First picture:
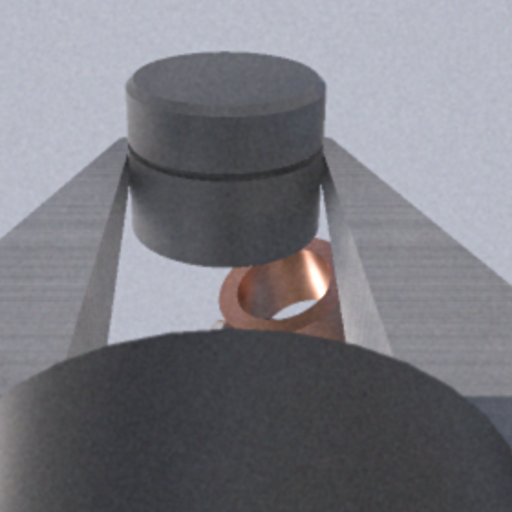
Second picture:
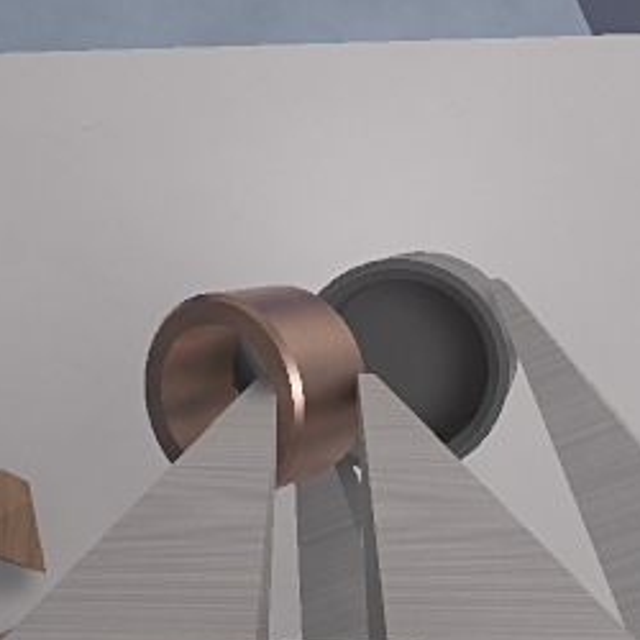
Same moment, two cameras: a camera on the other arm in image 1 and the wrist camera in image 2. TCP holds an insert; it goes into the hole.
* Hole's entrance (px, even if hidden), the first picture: [225, 219]
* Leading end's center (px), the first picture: [283, 282]
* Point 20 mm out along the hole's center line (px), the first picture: [225, 295]
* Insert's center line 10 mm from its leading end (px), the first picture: [295, 311]
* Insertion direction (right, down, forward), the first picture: [0.00, -0.93, -0.38]
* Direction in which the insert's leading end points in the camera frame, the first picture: [-0.34, -0.81, -0.48]
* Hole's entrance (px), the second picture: [397, 369]
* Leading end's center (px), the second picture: [285, 382]
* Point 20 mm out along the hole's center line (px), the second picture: [376, 387]
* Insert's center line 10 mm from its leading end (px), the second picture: [248, 391]
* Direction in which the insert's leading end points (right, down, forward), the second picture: [0.59, -0.15, 0.79]
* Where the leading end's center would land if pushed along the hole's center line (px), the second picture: [315, 364]
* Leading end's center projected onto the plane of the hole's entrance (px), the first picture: [286, 204]
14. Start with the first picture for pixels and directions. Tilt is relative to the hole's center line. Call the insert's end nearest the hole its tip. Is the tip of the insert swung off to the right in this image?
No.
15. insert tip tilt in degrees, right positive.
-19
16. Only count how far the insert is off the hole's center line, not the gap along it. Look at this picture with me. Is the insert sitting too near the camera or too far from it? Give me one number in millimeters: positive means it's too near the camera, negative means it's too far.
-7.9 mm
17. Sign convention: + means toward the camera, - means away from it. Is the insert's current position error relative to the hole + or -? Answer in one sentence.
The error is -.
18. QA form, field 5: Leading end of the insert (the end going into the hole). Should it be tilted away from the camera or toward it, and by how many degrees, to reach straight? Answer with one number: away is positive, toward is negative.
10°
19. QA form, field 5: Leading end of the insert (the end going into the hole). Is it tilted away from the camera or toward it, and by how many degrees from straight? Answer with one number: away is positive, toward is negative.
-10°
